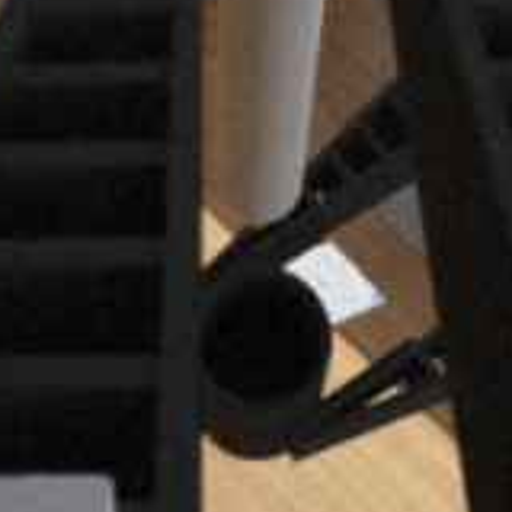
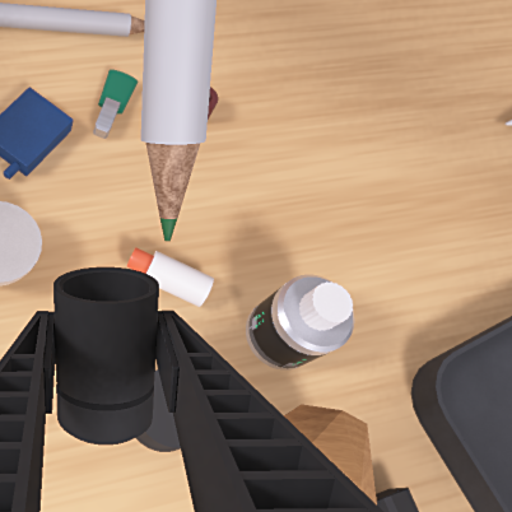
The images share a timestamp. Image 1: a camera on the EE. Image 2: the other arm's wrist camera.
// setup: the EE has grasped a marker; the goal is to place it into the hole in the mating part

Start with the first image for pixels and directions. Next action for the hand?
Move the marker 14.0 mm nearer to the camera. Then slide it straight in.
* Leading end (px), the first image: x=256, y=227
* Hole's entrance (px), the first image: x=260, y=337
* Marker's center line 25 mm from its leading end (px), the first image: x=260, y=170
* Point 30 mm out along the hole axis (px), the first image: x=264, y=281
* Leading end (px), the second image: x=167, y=240
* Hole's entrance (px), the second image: x=106, y=283
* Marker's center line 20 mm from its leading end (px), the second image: x=173, y=139
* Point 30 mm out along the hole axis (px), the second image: x=107, y=146
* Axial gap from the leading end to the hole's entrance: 12.0 mm
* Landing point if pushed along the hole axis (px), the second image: x=164, y=294
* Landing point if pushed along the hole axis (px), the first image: x=255, y=251
